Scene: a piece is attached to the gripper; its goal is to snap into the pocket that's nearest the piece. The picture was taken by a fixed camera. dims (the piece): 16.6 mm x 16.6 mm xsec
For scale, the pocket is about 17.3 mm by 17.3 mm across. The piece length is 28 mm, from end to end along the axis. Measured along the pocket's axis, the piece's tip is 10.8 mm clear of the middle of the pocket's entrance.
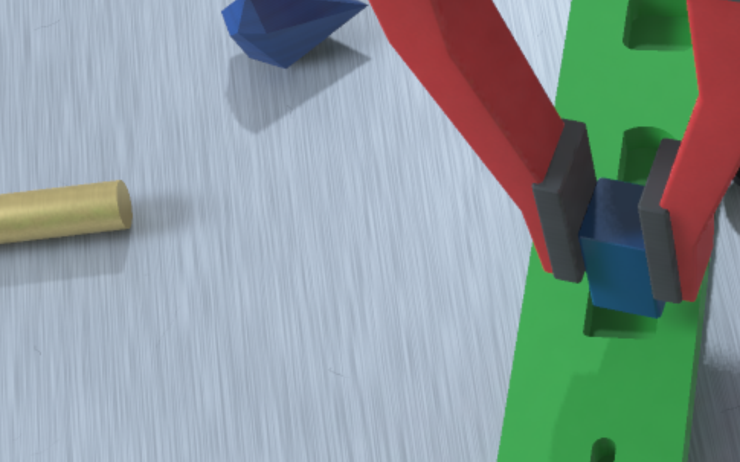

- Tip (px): (636, 283)
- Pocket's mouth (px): (622, 306)
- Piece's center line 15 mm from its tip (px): (629, 247)
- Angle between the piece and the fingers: 0°
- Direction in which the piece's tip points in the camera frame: [0.06, 0.47, 0.88]
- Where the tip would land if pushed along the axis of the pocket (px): (640, 307)
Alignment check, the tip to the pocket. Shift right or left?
Left
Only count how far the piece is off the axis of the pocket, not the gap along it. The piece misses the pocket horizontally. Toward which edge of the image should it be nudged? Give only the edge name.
left
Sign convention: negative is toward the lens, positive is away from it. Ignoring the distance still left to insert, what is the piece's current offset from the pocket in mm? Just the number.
-1.2
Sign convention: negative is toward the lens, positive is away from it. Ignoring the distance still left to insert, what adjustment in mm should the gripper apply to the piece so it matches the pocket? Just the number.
1.2
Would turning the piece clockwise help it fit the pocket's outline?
No.
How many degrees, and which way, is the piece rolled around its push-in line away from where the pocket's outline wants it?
10° clockwise.
